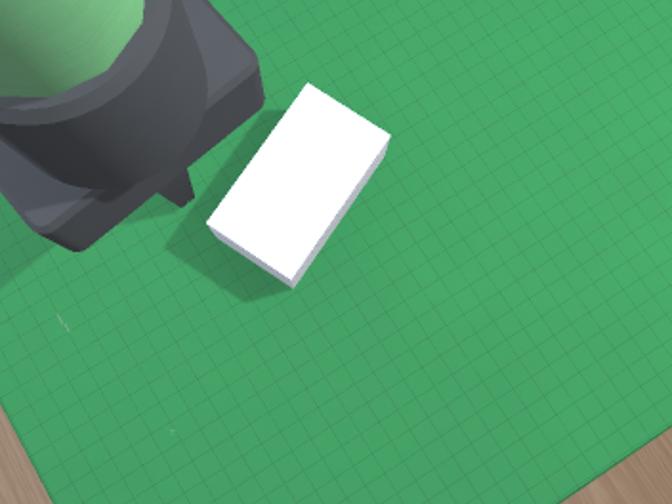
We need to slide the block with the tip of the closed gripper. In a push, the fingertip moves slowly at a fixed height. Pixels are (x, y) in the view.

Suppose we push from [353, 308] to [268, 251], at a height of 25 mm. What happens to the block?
It slides, and turns clockwise by about 20° (seen from above).
